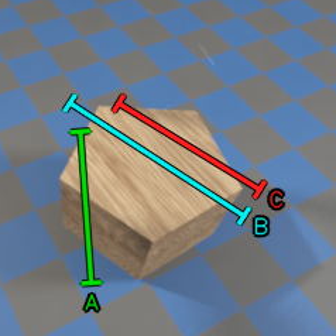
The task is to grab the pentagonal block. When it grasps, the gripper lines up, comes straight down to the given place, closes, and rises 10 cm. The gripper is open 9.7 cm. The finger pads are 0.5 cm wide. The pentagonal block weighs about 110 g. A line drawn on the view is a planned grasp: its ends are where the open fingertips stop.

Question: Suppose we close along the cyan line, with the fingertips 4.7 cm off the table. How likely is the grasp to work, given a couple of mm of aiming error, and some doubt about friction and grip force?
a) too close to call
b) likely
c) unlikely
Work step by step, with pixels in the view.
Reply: Open fingertips: (70, 103) and (244, 215)
Way in: clear.
Between the pads: nothing. They close 0.5 cm short of it.
Answer: c
